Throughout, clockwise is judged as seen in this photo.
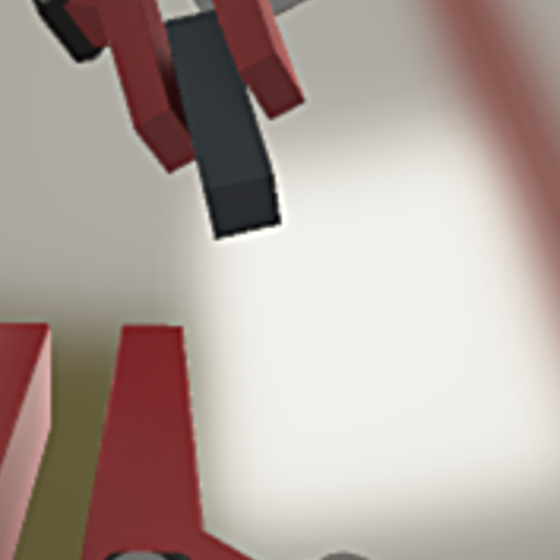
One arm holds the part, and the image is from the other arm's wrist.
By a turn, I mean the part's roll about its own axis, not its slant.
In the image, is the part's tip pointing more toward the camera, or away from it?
Toward
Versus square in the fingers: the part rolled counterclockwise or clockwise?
Clockwise
